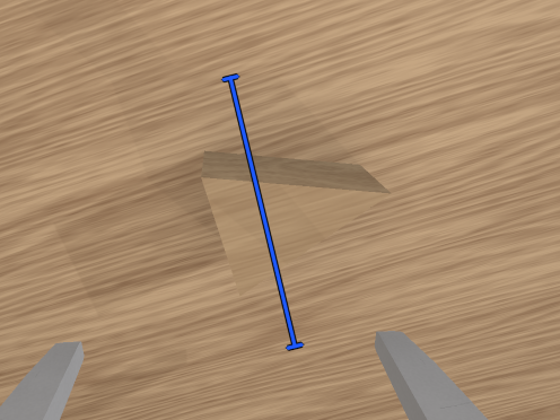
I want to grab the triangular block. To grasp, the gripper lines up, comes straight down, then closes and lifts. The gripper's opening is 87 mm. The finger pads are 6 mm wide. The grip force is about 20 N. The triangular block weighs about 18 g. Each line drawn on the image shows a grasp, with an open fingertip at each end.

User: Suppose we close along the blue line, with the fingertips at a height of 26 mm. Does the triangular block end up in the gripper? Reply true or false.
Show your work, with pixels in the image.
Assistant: Open fingertips: [230, 77] and [294, 346]
Way in: clear.
The fingers overlap it by 5 mm from their tips.
Width at the pads: 30 mm
Once gripped, the pads press on it about 20° from head-on.
Weight: about 18 g
Center of mass: [271, 206], 3 mm horizontally from the middle of where it's gripped
The pads can hold that.
Answer: true
